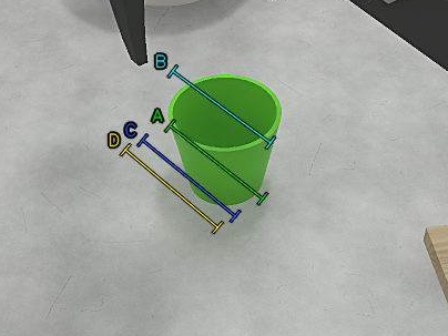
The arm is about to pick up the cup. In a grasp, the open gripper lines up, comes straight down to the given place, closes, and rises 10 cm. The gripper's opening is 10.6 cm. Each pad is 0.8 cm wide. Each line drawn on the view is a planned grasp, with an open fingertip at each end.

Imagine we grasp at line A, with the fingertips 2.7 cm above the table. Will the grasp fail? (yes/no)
no
